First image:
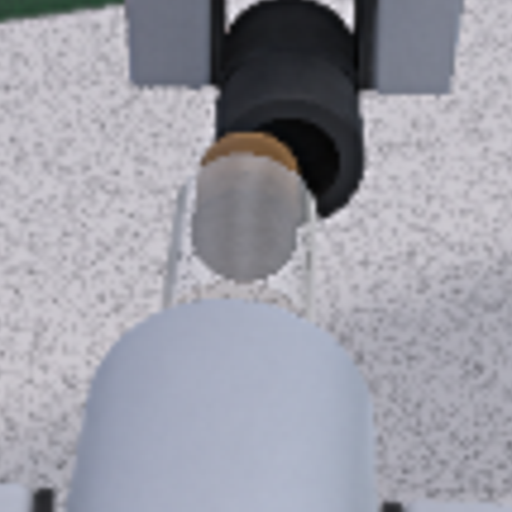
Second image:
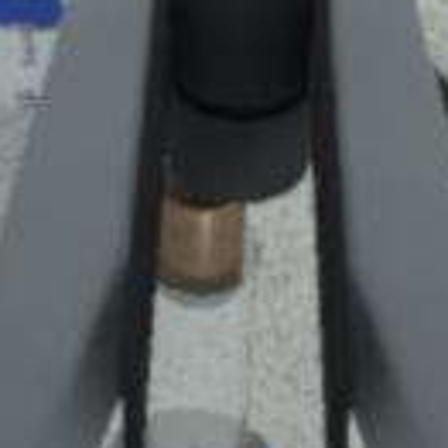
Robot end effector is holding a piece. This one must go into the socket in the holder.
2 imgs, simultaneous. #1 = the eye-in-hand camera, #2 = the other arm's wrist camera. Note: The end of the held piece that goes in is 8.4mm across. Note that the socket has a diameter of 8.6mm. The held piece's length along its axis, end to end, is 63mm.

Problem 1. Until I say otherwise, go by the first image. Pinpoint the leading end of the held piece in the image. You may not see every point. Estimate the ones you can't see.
(248, 174)

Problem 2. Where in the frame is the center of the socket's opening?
(289, 162)

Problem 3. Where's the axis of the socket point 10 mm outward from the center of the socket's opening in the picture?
(289, 218)

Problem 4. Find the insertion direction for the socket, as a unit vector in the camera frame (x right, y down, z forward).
[0.10, -0.41, 0.91]

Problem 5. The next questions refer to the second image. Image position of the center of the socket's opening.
(238, 156)

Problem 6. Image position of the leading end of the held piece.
(201, 179)

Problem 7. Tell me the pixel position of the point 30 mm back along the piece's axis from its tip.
(193, 427)

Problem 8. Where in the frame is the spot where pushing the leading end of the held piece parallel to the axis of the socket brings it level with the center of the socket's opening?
(201, 155)

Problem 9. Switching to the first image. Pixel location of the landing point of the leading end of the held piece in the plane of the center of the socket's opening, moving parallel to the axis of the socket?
(248, 160)

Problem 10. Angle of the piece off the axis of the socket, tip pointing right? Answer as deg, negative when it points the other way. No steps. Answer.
1

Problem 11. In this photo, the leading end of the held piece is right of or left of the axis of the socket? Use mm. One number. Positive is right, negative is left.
-3.4

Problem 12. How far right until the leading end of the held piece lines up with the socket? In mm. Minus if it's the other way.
3.4

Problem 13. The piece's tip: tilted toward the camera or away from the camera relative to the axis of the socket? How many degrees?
Away, 1°
